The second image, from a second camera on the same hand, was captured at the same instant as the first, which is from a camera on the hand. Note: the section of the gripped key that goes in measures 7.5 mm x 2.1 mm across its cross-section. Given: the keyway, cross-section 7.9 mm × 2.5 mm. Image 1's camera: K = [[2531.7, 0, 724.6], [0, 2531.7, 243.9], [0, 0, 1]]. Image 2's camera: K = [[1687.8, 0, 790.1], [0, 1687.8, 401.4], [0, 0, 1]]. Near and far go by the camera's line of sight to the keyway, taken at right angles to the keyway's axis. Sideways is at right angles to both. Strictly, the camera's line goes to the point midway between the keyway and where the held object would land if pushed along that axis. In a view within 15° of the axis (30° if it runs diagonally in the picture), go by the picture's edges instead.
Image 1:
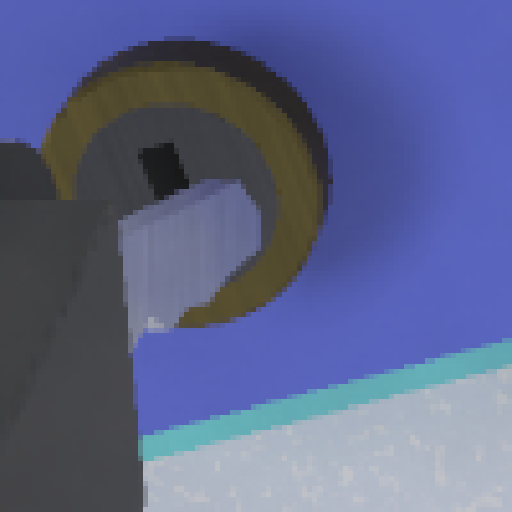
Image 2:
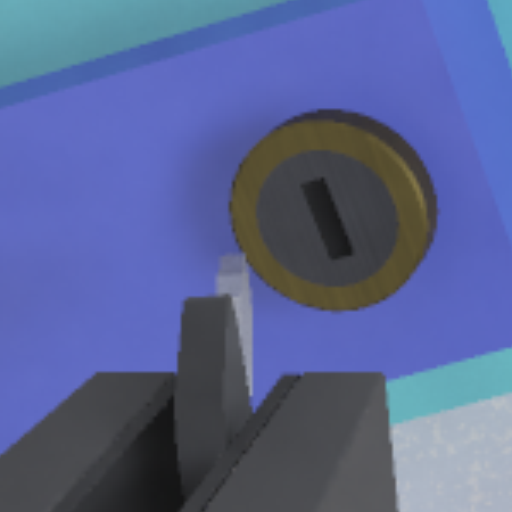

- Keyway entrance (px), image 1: x=176, y=200
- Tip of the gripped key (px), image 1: x=246, y=229
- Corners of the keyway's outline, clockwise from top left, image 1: x=137, y=151, x=172, y=141, x=215, y=248, x=180, y=257
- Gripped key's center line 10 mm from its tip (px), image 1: x=171, y=267
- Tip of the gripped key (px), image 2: x=234, y=265
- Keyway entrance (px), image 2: x=327, y=219
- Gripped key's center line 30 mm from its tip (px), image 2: x=229, y=437
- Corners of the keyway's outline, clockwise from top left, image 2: x=299, y=184, x=324, y=177, x=355, y=254, x=331, y=260
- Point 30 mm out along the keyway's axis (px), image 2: x=230, y=325
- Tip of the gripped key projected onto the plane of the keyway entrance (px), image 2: x=264, y=236
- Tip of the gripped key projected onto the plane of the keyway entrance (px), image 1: x=269, y=175
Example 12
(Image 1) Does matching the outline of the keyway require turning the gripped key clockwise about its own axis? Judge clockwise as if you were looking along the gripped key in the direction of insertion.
No
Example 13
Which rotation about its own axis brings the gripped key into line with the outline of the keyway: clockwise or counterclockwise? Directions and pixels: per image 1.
Counterclockwise
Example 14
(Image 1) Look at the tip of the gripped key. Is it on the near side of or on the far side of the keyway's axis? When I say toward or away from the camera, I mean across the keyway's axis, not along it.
Near side
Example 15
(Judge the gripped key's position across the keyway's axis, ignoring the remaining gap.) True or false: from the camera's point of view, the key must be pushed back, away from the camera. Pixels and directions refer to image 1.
True
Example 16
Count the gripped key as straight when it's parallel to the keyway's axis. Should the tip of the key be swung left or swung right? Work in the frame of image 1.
It should be swung left.
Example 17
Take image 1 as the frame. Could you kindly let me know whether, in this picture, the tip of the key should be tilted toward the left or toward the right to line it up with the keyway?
The tip should be tilted toward the left.
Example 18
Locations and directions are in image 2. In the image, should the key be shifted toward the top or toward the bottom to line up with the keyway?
Toward the top
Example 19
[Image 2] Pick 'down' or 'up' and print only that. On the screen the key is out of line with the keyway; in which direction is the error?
down
